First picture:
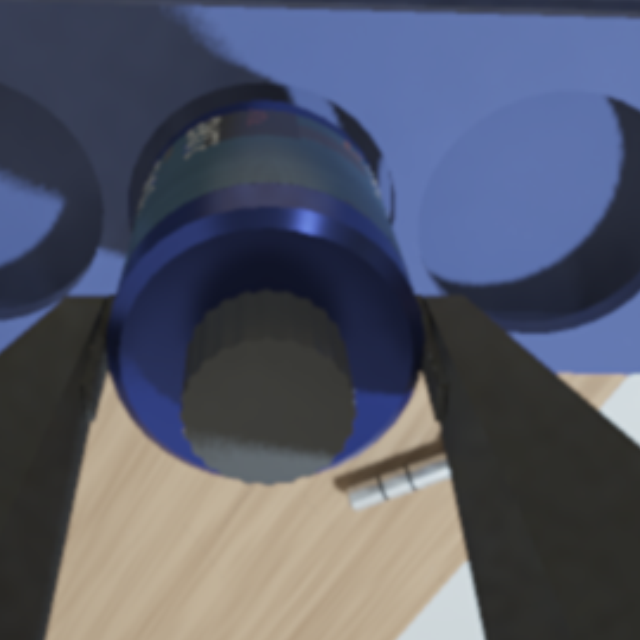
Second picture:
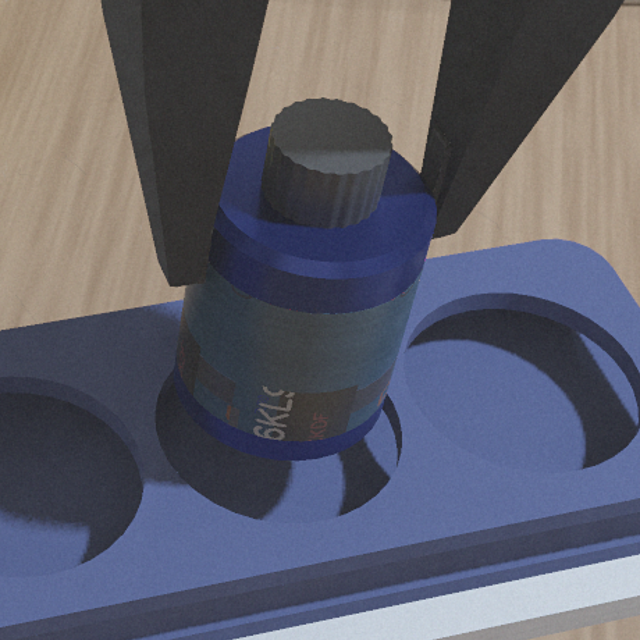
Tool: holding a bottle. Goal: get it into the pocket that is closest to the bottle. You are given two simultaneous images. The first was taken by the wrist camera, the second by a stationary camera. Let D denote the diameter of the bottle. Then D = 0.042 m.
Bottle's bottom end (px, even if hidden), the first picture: (260, 212)
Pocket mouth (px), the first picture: (261, 213)
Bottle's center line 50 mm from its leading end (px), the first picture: (266, 356)
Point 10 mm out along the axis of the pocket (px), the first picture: (261, 236)
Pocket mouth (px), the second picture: (278, 423)
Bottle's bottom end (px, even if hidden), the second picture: (277, 387)
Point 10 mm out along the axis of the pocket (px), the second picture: (285, 391)
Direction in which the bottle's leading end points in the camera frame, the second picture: [-0.04, 0.67, 0.74]
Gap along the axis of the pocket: 7 mm
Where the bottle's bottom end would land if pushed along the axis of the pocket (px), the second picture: (272, 411)
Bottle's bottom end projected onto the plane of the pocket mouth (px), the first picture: (261, 196)
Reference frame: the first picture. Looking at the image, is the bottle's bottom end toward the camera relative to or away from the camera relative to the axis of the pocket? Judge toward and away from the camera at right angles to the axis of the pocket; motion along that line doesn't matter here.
Toward
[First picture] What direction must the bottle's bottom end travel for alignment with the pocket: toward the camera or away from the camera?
Away
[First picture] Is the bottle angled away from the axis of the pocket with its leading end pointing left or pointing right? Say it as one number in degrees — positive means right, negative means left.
-1
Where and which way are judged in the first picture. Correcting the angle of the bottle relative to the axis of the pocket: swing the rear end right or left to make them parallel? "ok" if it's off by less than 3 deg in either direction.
ok
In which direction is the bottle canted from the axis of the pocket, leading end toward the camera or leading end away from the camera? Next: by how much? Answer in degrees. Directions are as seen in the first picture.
Away, 2 deg
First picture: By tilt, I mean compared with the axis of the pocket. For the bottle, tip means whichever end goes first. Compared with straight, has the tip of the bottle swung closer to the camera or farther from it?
farther
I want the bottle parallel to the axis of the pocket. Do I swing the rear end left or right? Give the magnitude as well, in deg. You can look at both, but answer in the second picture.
0 deg
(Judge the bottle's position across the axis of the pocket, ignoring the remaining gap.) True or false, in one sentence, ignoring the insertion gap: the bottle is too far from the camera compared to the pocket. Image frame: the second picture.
True, it is too far from the camera.
